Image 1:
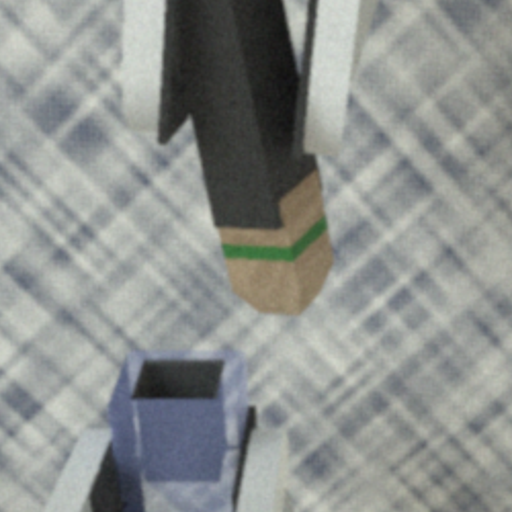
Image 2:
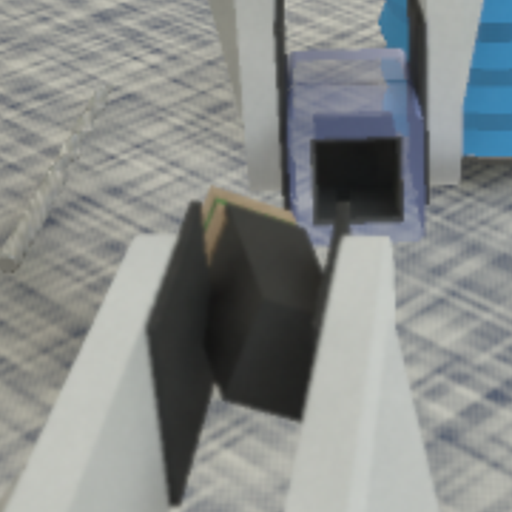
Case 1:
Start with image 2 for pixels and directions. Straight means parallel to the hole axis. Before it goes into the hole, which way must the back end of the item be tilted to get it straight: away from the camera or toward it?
The back end must be tilted 2° away from the camera.

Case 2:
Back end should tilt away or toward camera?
away

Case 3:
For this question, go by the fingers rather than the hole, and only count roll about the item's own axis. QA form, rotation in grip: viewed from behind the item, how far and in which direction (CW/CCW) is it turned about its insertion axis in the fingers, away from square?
24° CW

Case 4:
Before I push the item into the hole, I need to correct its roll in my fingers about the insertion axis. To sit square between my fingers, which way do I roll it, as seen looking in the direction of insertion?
Counterclockwise

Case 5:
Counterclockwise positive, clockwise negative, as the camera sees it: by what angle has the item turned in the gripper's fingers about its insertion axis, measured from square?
-24°

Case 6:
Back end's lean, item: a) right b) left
a

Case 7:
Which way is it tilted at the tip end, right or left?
left

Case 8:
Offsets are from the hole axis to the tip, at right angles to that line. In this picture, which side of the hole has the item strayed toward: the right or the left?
It has strayed toward the left.

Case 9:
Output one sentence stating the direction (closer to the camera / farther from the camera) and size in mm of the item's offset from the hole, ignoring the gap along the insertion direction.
The item is 2 mm farther from the camera.

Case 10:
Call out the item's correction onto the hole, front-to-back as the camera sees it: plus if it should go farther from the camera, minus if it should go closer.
-2 mm

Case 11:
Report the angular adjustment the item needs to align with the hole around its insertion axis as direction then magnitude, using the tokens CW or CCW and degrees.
CCW 24

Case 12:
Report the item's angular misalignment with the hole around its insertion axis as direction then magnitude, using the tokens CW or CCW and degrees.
CW 24

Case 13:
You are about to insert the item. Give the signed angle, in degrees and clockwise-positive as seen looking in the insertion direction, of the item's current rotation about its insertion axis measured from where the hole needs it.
+24°
